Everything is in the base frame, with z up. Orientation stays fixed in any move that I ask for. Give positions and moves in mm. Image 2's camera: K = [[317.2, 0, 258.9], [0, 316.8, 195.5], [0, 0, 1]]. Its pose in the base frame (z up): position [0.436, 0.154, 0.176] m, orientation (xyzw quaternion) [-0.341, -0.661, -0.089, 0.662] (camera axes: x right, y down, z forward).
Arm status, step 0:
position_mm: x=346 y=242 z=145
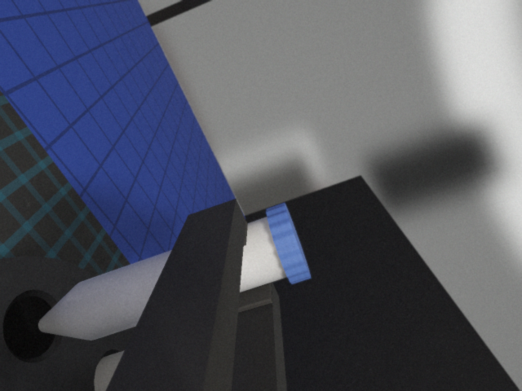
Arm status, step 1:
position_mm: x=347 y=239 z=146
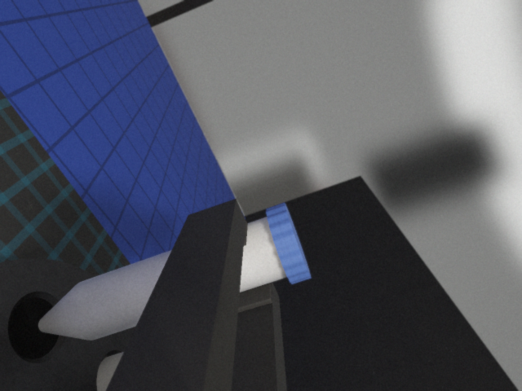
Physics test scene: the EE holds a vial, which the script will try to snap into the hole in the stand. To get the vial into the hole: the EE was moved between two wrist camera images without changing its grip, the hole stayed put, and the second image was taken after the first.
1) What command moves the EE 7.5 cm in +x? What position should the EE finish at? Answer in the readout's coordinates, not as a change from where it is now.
x=422 y=239 z=146
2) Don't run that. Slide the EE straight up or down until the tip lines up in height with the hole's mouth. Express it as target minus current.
x=0 y=0 z=-2
